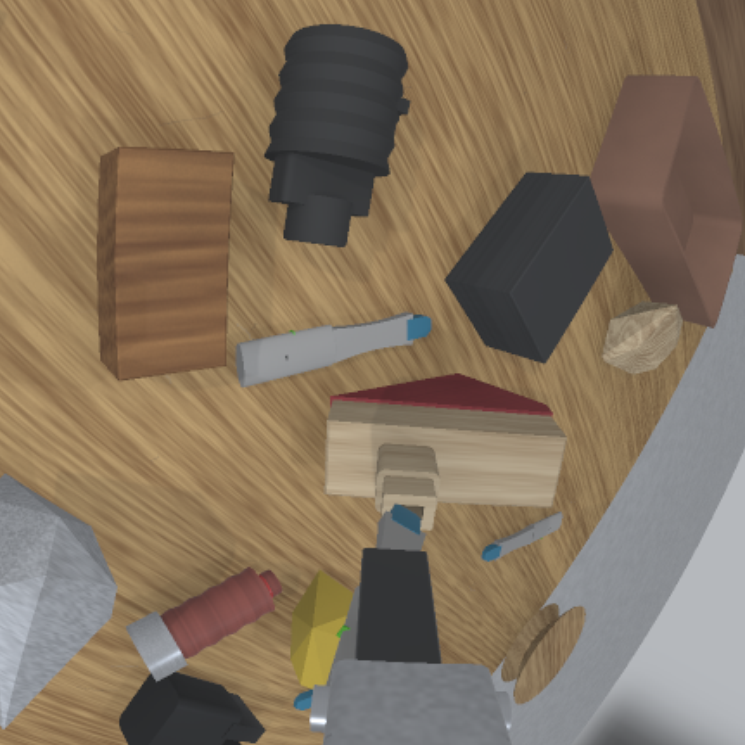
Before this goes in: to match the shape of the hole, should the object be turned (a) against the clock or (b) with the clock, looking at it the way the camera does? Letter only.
a

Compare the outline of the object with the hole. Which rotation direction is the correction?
Counterclockwise

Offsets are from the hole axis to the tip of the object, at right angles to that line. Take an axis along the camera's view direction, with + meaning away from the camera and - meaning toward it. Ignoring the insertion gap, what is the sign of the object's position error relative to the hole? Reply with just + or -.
-

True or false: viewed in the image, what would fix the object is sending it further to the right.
True

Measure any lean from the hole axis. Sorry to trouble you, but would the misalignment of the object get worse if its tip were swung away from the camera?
Yes

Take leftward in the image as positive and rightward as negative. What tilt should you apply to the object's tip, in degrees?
5°

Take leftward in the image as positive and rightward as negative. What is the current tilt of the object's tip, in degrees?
-5°

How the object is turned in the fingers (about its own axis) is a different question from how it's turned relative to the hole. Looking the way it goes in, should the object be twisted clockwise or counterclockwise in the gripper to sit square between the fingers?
It should be twisted counterclockwise in the gripper.

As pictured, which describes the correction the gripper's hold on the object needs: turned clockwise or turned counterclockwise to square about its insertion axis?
It needs to be turned counterclockwise.

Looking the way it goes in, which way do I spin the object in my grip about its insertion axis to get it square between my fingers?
Counterclockwise
